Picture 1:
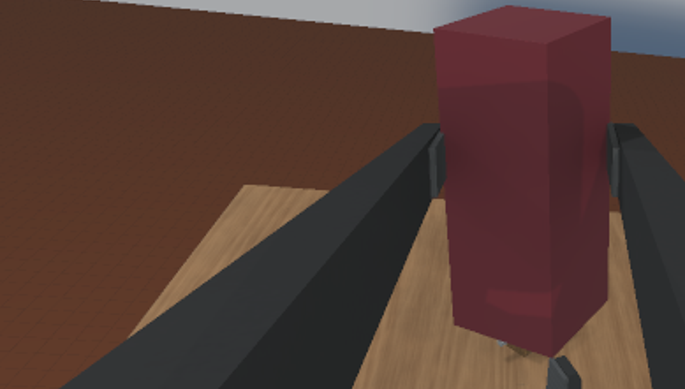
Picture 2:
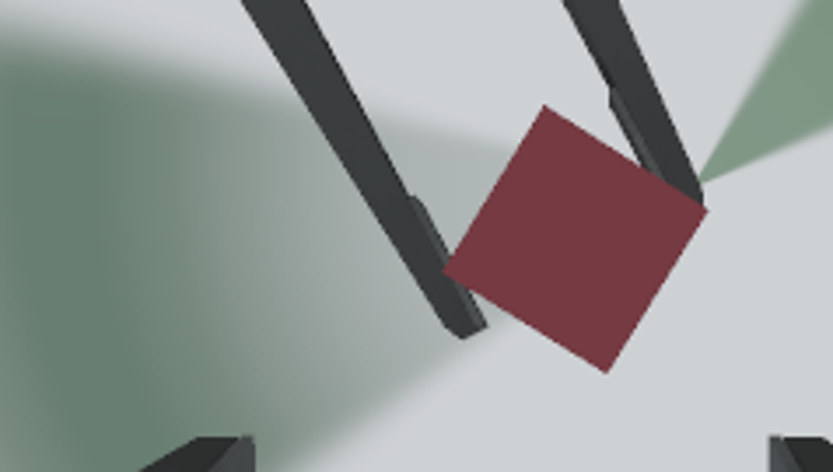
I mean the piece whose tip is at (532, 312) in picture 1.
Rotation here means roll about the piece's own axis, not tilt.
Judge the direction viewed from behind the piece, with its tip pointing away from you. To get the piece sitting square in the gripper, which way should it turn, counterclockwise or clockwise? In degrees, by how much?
30.1° counterclockwise
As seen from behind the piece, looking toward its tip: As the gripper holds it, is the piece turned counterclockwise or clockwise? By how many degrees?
30.1° clockwise
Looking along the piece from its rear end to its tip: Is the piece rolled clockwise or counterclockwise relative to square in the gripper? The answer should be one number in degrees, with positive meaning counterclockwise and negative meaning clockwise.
-30.1
